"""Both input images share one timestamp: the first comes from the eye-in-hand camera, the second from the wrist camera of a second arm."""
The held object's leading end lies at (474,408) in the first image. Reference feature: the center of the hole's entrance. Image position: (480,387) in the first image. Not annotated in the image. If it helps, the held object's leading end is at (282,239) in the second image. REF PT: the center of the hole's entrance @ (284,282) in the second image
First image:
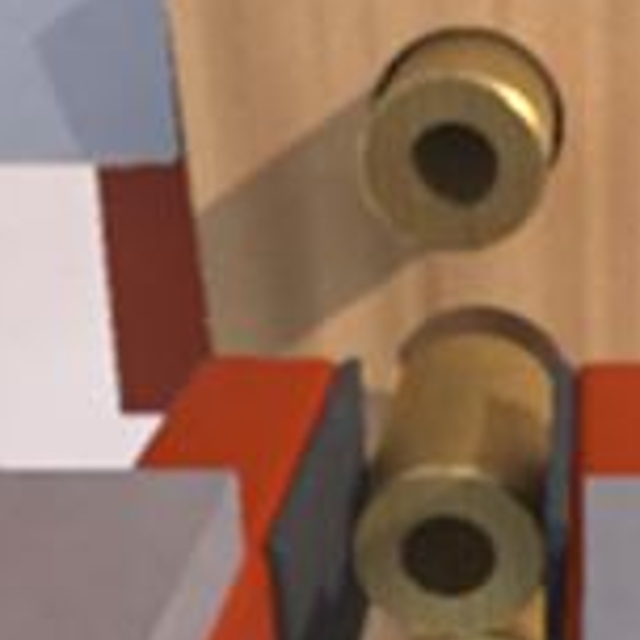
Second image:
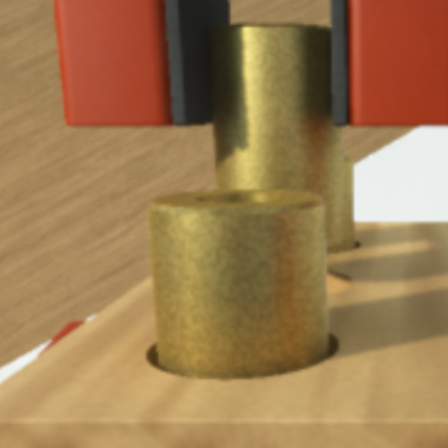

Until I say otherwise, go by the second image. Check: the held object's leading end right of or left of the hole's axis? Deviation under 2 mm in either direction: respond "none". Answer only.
none
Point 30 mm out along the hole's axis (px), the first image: (447,576)
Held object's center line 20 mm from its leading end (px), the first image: (452,533)
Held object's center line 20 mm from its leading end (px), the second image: (276,58)
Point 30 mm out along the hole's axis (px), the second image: (274,12)
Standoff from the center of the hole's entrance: 5.2 mm
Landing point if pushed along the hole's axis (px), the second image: (284,283)
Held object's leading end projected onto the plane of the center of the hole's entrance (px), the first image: (479,382)
